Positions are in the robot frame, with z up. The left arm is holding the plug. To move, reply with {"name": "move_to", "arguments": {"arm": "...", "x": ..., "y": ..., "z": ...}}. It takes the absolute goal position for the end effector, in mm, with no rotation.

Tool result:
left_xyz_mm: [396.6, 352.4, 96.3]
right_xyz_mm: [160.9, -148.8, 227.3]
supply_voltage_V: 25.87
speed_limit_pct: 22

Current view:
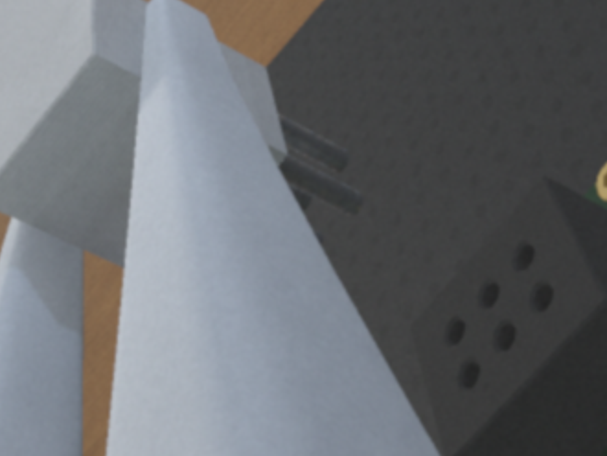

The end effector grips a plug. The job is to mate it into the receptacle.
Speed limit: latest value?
22%

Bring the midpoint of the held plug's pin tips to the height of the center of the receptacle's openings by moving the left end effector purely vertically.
{"name": "move_to", "arguments": {"arm": "left", "x": 396.6, "y": 352.4, "z": 64.1}}
